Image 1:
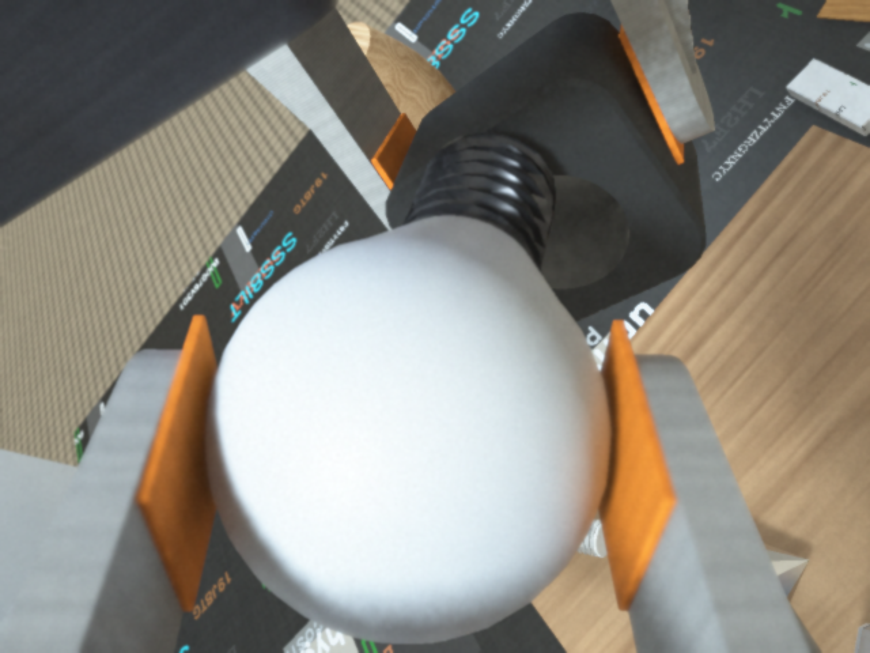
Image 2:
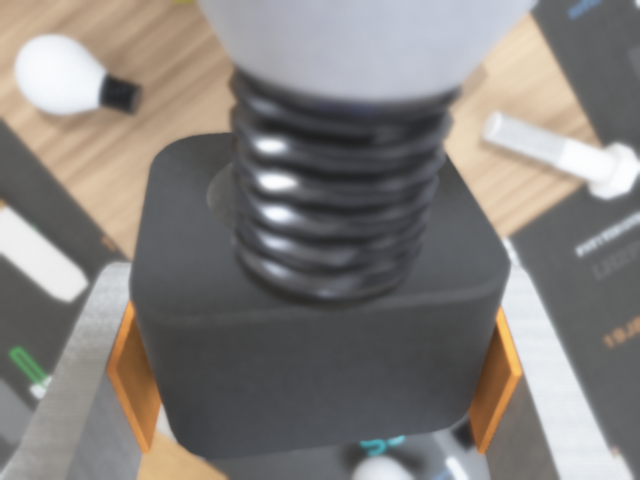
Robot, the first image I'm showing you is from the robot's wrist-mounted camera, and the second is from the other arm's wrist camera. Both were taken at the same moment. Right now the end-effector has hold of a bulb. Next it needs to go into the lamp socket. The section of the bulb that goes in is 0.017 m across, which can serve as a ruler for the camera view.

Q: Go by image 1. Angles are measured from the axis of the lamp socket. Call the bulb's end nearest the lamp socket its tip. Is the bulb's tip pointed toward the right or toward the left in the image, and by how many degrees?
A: Toward the right, 2.9°
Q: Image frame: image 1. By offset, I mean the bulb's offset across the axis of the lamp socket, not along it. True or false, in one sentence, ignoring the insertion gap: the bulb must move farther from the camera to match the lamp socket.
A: True, it must move farther from the camera.
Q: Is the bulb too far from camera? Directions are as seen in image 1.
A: No
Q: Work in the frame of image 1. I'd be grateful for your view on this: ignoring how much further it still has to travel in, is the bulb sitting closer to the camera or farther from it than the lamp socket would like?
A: closer
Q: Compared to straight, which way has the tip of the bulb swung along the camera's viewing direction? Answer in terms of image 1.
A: Toward the camera
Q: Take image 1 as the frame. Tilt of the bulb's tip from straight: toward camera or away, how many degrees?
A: Toward, 3.8°
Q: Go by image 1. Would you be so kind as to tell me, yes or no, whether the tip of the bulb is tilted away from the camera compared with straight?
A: No
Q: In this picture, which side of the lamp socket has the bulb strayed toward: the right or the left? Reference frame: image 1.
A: It has strayed toward the left.
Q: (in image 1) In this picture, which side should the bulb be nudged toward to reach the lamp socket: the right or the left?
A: It should be nudged toward the right.
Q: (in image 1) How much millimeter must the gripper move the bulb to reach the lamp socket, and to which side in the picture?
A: 9.5 mm to the right
